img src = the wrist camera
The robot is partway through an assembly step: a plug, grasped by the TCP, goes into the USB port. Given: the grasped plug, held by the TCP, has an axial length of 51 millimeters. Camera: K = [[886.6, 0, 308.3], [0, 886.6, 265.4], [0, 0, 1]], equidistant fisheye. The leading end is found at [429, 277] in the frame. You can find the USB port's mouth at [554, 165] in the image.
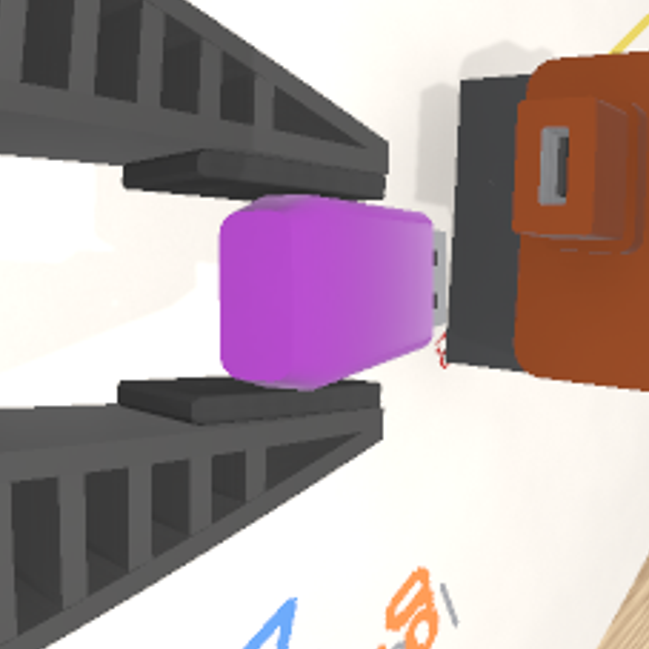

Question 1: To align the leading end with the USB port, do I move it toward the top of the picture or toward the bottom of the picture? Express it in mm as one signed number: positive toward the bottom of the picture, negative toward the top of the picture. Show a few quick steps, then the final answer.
Leading end at [429, 277], USB port at [554, 165]
Gap along the axis ≈ 33.4 mm
Pushed straight in, it lands at [548, 284]
Its miss has a component of 117.8 px toward the bottom of the picture
Scale that way ≈ 6.22 px/mm
Offset = 117.8 / 6.22 = 18.9 mm
=> -18.9

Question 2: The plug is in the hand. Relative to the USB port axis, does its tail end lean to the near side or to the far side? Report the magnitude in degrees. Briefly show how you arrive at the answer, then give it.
If it were straight, the plug would be seen about 35° from end-on
It's seen about 15° from end-on
Its tail end leans 35 - 15 = 20° to the near side, so its leading end points to the far side
=> Near side, 20°

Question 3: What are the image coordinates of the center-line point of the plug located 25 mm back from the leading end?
[367, 284]

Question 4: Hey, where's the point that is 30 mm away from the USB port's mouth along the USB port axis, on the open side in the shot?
[451, 135]

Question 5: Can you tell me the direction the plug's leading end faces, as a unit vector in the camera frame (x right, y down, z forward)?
[0.39, -0.01, 0.92]

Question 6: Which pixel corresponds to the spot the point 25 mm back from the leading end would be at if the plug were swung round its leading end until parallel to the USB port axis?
[296, 270]
